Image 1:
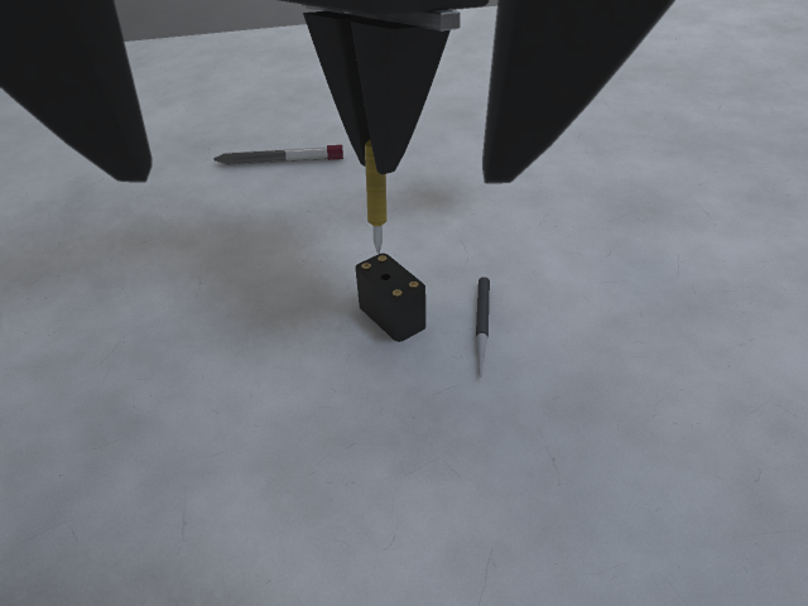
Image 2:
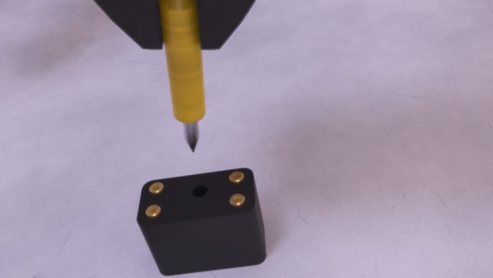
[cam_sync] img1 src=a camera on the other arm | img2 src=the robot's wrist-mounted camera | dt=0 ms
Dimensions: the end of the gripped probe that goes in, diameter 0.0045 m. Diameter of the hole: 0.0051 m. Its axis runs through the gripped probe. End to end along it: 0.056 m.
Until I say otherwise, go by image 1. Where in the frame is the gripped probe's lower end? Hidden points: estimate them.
x=378, y=254
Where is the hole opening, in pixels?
x=385, y=277
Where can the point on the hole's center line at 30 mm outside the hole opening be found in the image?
x=382, y=228
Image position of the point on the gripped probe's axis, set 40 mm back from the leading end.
x=375, y=175
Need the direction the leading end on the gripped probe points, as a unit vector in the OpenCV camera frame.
[0.01, 0.88, 0.48]
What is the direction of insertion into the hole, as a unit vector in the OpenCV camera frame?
[0.03, 0.75, 0.66]
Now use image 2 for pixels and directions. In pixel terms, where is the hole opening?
x=200, y=191
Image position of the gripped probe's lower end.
x=193, y=151
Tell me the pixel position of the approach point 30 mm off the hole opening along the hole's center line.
x=177, y=119
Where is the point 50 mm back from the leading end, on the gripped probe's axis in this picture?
x=180, y=14
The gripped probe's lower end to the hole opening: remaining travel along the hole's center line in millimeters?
14.9 mm
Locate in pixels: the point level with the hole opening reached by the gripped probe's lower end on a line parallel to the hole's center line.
x=203, y=185
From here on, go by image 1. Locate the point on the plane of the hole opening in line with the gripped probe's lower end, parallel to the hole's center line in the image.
x=380, y=278
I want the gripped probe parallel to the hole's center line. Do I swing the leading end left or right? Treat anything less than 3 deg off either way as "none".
none
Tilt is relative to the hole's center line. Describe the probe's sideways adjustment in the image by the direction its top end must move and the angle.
Left, 2°
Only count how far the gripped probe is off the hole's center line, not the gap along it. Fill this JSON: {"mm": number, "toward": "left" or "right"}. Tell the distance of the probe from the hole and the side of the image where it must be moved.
{"mm": 2.7, "toward": "right"}
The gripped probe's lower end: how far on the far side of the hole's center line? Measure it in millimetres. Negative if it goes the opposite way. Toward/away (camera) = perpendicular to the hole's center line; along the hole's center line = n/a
-0.6
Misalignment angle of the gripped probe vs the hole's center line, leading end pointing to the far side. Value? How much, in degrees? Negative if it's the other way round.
-13
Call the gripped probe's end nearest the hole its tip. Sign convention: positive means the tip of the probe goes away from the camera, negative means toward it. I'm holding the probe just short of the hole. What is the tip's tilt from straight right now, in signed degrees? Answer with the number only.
-13
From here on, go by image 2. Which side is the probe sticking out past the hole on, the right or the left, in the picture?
right
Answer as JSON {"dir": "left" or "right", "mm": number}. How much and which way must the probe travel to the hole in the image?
{"dir": "left", "mm": 1.6}
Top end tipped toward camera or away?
toward
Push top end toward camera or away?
away
